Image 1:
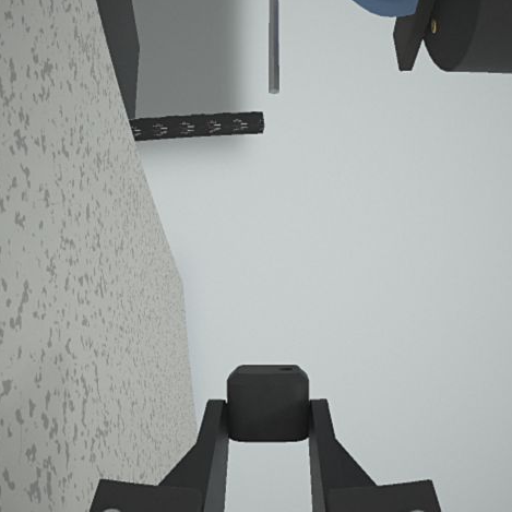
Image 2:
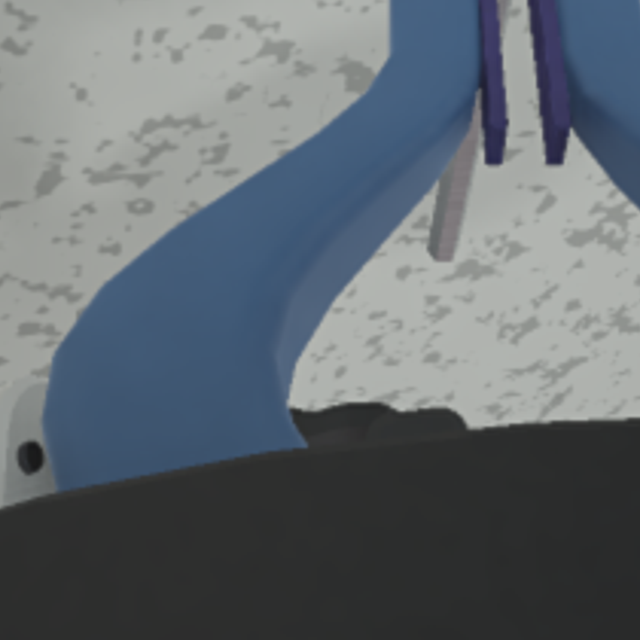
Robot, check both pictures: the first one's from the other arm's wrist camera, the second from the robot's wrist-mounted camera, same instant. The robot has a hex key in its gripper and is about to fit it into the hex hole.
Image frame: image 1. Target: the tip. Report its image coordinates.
(274, 91)
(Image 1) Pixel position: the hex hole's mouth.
(285, 369)
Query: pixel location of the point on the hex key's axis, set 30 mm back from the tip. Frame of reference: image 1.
(273, 3)
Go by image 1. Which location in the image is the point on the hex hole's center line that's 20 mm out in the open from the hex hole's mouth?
(284, 285)
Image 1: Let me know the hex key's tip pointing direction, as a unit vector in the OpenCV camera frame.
[0.00, 0.99, -0.16]
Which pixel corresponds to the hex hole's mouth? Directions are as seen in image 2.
(423, 502)
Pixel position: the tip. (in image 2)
(442, 250)
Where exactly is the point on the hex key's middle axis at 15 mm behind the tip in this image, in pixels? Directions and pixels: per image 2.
(457, 171)
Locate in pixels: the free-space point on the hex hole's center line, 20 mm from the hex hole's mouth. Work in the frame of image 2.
(431, 449)
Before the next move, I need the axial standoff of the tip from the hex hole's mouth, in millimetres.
68.5 mm
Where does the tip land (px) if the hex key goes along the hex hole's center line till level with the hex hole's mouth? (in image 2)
(414, 488)
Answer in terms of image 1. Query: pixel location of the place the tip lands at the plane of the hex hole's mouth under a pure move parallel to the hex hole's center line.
(276, 370)
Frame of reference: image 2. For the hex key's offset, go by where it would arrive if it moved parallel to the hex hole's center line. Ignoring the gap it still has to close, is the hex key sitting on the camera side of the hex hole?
No
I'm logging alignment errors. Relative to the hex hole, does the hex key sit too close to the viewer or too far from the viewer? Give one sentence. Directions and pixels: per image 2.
It sits too far from the viewer.
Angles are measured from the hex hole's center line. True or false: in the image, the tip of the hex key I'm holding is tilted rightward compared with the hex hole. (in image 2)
False
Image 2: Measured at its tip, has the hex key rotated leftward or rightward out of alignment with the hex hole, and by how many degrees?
Leftward, 2°
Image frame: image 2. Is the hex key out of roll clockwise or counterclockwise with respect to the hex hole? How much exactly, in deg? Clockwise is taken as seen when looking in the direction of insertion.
Unclear from this view: probably between 21° clockwise and 11° counterclockwise. A closer look or another angle would help.
